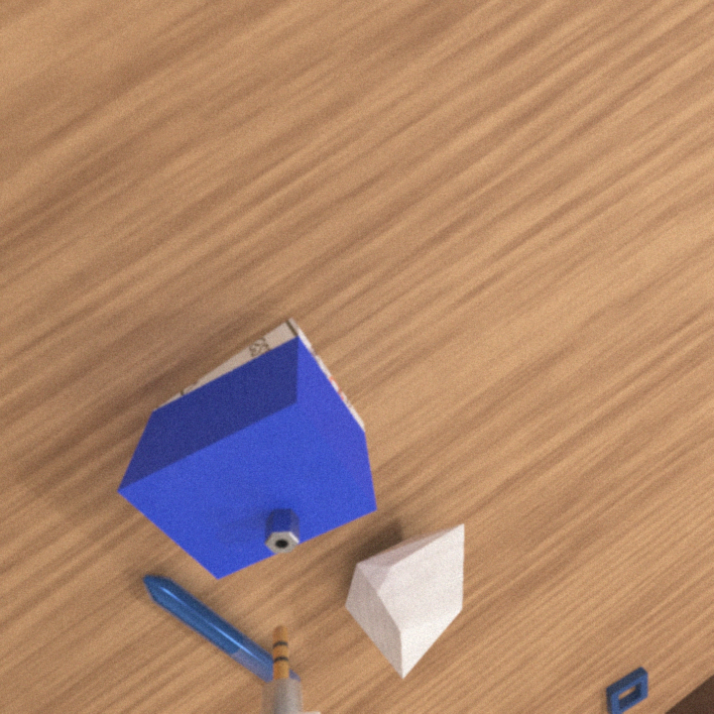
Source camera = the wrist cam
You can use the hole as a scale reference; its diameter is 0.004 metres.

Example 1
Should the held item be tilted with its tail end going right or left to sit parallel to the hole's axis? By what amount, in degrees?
left, 3 deg

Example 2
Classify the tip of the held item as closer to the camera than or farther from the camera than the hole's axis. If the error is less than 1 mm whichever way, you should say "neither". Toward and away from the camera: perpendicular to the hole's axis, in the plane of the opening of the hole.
neither

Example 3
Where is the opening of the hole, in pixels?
[281, 543]

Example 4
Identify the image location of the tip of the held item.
[280, 628]

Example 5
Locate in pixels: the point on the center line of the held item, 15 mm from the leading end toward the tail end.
[281, 694]

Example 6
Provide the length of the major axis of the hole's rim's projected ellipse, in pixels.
14 px

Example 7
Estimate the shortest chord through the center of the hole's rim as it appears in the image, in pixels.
9 px

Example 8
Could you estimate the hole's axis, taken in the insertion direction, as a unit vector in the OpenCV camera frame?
[-0.09, -0.50, 0.86]

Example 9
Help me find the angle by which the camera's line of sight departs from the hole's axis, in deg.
51 deg

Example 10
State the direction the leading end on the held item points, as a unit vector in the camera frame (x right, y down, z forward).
[-0.15, -0.50, 0.86]

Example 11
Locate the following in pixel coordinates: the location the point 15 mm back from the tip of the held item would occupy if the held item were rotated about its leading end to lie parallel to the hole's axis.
[277, 695]

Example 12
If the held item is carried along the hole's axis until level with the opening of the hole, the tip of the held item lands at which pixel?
[284, 545]

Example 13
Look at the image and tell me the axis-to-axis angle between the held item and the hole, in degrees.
3 deg
